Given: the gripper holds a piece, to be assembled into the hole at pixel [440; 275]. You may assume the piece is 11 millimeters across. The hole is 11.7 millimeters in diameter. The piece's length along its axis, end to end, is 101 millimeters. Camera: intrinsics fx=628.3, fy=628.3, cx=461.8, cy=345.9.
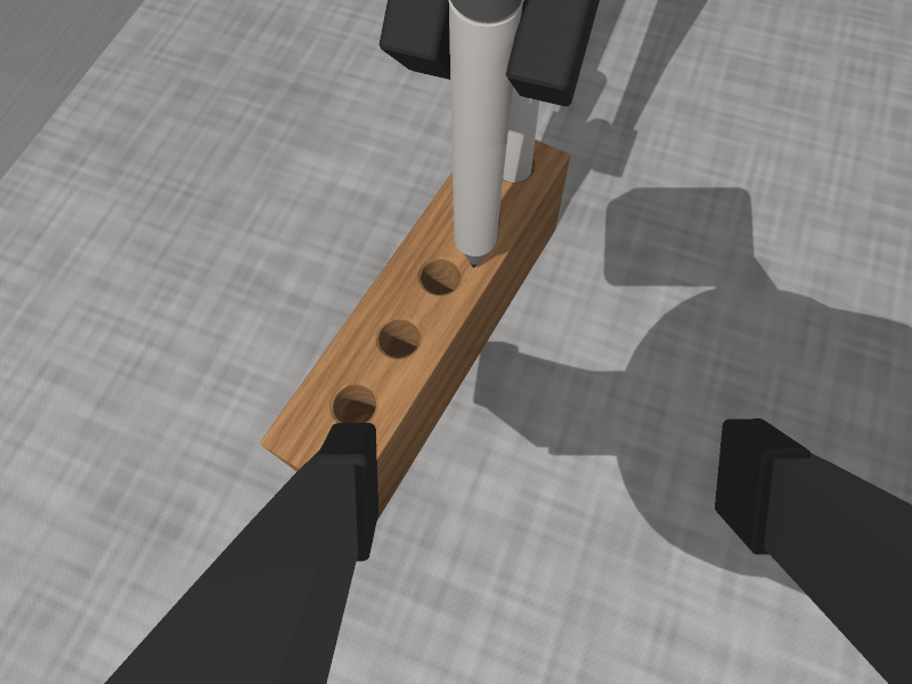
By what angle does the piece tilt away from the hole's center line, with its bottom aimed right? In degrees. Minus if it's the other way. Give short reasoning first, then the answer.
Bottom at (473, 266)
50 mm back along its center line: (478, 161)
If it were straight, that would be at (471, 147)
The difference has a component of 5.4 px right
At about 4.74 px/mm, that's 5.4 / 4.74 = 1.1 mm
Its top leans asin(1.1 / 50) = 1° that way, so its bottom points left
Answer: -1
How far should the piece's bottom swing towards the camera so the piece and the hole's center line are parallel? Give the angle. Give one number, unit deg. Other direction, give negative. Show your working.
Bottom at (473, 266)
50 mm back along its center line: (478, 161)
If it were straight, that would be at (471, 147)
The difference has a component of 14.1 px towards the camera
At about 3.82 px/mm, that's 14.1 / 3.82 = 3.7 mm
Its top leans asin(3.7 / 50) = 4° that way, so its bottom points away from the camera
Answer: +4
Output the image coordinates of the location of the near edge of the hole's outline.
(441, 293)
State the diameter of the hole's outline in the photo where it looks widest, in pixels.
40 px
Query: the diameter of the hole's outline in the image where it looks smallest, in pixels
35 px
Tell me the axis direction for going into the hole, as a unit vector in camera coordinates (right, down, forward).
[0.03, 0.38, 0.92]
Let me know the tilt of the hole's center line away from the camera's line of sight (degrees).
29°
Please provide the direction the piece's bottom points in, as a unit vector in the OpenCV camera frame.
[0.00, 0.32, 0.95]
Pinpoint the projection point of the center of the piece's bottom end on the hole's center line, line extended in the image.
(439, 268)
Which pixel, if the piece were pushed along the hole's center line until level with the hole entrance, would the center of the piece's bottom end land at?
(474, 273)
